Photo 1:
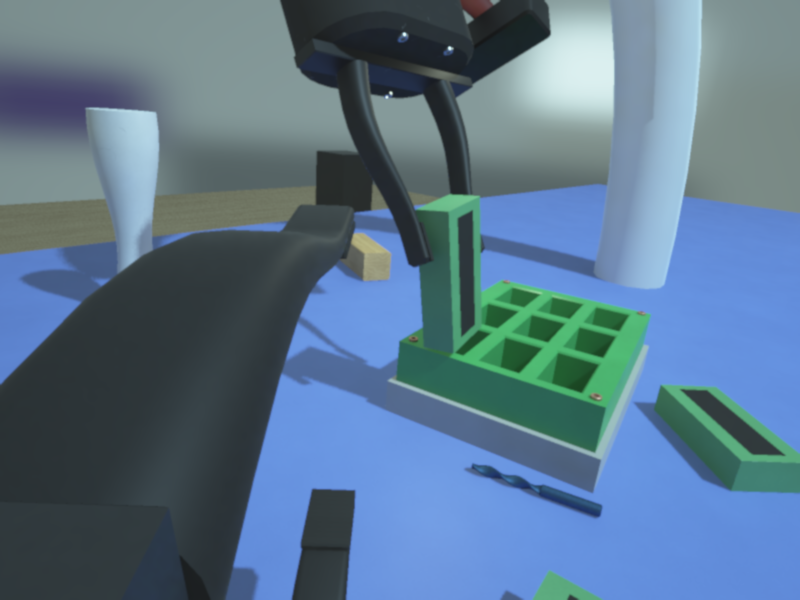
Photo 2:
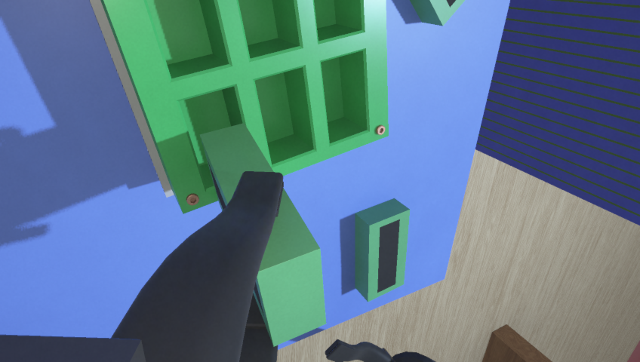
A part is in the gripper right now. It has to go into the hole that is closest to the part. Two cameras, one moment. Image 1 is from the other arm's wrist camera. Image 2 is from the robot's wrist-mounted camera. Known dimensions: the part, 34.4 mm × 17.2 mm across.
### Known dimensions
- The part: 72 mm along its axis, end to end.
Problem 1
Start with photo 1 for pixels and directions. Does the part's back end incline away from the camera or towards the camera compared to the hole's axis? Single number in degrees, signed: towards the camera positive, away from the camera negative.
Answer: 4

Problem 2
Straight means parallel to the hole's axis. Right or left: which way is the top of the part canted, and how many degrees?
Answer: Left, 8 degrees

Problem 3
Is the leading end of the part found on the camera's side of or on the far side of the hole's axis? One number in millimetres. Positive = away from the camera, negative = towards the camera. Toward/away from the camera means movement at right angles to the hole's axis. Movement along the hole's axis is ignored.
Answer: -9

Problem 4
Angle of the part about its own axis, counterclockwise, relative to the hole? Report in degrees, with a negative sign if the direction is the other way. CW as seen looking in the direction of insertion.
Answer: 0

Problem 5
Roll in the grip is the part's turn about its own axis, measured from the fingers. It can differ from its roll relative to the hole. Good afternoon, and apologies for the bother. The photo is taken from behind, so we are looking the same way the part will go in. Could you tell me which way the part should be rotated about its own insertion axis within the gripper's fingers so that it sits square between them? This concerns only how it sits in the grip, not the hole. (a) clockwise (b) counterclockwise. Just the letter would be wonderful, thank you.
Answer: a

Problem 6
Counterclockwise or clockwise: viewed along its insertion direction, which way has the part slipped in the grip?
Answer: It has slipped counterclockwise in the grip.

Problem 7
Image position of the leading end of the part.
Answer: (453, 336)

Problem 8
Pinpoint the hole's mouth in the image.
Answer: (459, 337)

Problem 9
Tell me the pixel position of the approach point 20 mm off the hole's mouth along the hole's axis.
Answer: (463, 303)

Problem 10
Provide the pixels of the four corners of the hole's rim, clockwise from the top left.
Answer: (425, 343), (457, 322), (491, 332), (462, 354)

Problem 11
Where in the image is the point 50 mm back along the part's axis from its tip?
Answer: (450, 246)

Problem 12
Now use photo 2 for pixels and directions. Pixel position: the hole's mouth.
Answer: (220, 140)

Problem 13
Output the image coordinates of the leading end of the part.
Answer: (230, 165)

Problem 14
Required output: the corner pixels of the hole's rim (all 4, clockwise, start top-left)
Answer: (179, 102), (234, 86), (254, 172), (207, 189)

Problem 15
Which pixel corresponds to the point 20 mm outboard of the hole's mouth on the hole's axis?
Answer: (236, 159)

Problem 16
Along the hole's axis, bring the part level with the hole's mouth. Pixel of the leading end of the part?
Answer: (227, 161)

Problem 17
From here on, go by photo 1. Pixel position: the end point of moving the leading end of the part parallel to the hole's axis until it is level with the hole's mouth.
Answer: (452, 343)
